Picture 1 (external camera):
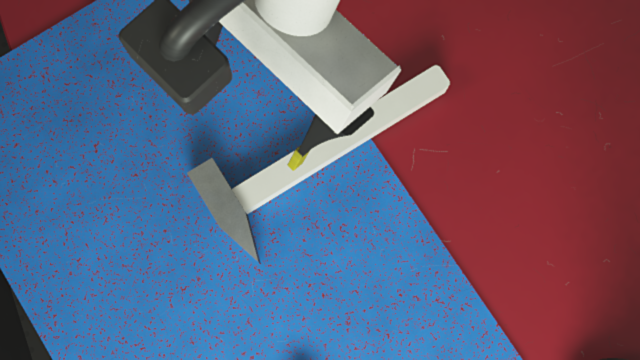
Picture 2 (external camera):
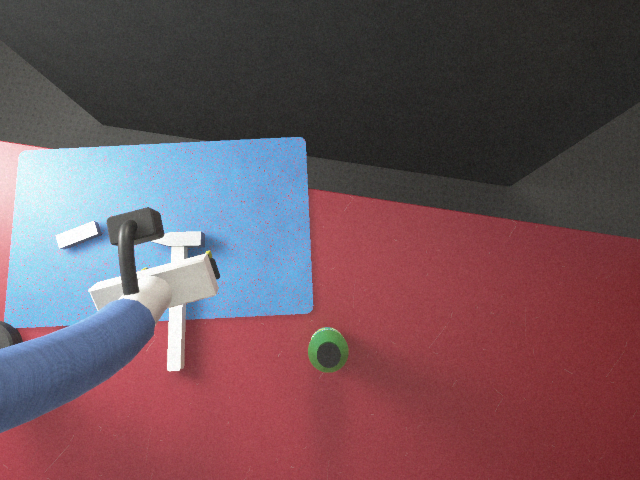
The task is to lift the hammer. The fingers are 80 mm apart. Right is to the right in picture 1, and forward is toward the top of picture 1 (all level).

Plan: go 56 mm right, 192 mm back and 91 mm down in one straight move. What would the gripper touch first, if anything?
The steel block
